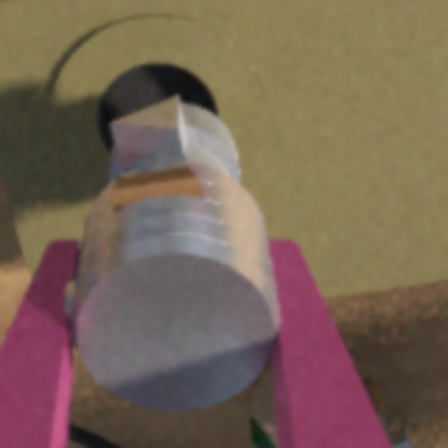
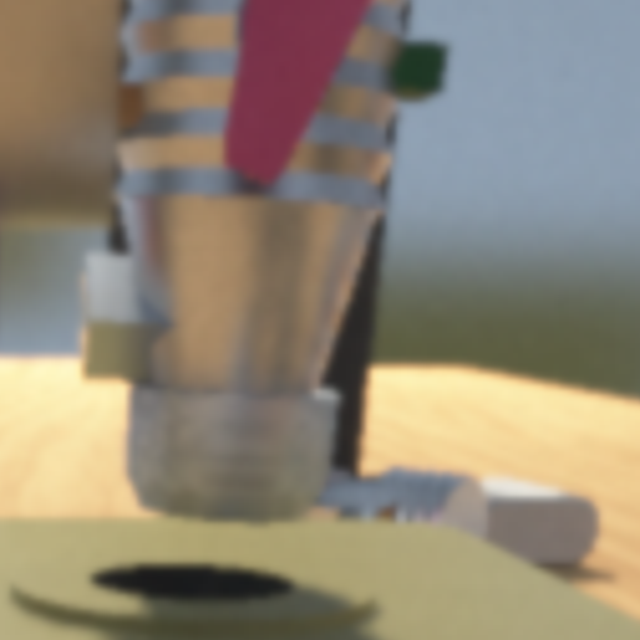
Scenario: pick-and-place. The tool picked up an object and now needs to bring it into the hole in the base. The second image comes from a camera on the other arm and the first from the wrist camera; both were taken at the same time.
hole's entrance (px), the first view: (157, 119)
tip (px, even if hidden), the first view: (174, 150)
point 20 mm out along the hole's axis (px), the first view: (155, 183)
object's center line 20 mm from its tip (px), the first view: (174, 226)
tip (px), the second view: (222, 510)
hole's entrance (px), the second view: (191, 581)
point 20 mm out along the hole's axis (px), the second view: (204, 331)
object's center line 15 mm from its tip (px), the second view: (238, 322)
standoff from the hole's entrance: 6 mm
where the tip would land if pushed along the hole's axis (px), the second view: (218, 577)
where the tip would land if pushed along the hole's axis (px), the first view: (174, 133)
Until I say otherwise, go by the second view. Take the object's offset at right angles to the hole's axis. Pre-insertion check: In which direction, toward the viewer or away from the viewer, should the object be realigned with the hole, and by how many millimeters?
Toward the viewer, 2 mm
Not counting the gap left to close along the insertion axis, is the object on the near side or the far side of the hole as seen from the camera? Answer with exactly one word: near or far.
far
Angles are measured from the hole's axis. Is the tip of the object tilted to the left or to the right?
The tip is tilted to the left.
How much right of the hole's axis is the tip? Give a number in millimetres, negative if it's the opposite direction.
+2
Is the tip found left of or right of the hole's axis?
right
